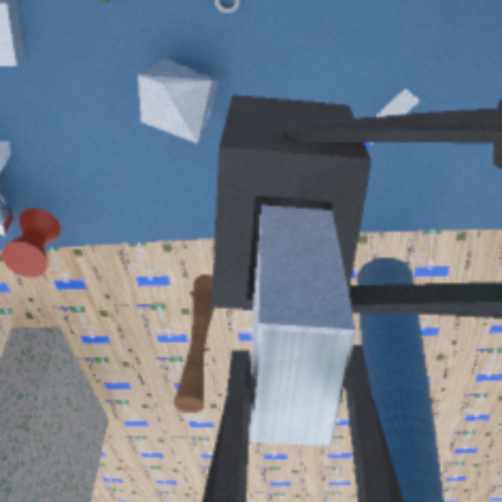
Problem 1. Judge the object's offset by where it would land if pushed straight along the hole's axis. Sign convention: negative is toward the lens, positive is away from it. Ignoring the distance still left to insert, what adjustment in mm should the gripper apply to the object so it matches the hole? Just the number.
6.2

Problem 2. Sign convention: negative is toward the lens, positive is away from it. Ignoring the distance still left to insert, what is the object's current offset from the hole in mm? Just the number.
-6.2

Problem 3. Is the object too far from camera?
No

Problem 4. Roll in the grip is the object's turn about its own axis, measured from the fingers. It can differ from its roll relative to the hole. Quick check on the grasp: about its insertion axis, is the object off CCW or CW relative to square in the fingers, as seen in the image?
CW

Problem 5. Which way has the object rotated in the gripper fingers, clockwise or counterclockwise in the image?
Clockwise
